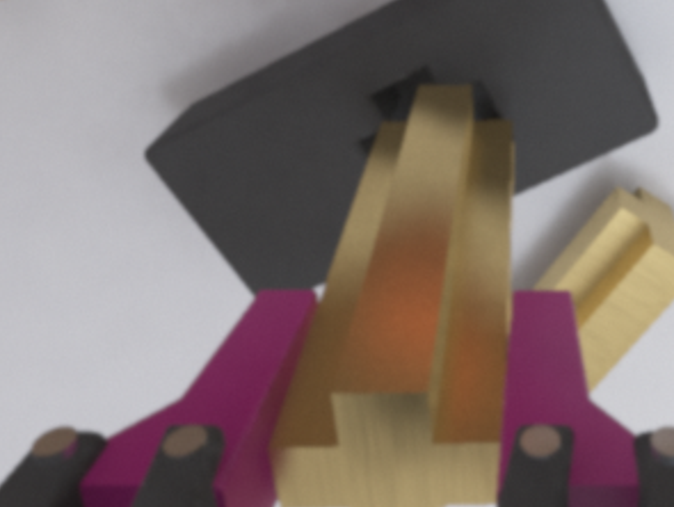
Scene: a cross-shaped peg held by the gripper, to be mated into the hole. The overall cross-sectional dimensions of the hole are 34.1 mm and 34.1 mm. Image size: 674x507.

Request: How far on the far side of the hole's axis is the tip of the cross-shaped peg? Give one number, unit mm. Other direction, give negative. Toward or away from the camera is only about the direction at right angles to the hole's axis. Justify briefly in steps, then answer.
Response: Tip at (449, 143), hole at (433, 139)
Gap along the axis ≈ 8.4 mm
Pushed straight in, it lands at (452, 127)
Its miss has a component of 16.2 px towards the camera
Scale that way ≈ 3.69 px/mm
Offset = 16.2 / 3.69 = 4.4 mm
So: -4.4
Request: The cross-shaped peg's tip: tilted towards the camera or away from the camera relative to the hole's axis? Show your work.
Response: If it were straight, the cross-shaped peg would be seen about 27° from end-on
It's seen about 30° from end-on
Its rear end leans 30 - 27 = 3° away from the camera, so its tip points towards the camera
So: Towards
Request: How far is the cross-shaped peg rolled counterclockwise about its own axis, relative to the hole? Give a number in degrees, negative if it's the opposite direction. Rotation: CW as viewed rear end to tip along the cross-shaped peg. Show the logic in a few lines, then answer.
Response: Across its tip, its midline runs from (384, 144) to (513, 142)
Matched to the hole, that would run from (393, 169) to (505, 116)
So it's rolled about 27° clockwise
So: -27
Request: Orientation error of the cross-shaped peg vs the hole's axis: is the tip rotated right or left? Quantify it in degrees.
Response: Left, 1°
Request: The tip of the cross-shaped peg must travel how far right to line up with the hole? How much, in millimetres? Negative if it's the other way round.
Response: -3.8
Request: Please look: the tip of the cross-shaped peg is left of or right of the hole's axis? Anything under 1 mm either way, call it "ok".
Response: Right
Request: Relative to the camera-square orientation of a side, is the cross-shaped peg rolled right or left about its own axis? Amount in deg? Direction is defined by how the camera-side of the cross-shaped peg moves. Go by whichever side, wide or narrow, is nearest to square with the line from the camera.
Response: Left, 12°
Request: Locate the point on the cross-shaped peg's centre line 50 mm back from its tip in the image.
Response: (423, 285)
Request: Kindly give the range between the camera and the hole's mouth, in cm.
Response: 19.4 cm
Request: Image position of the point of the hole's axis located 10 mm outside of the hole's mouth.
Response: (428, 158)
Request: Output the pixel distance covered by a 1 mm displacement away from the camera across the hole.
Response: 3.7
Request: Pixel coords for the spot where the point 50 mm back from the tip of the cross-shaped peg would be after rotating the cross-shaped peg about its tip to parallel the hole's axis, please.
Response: (419, 272)
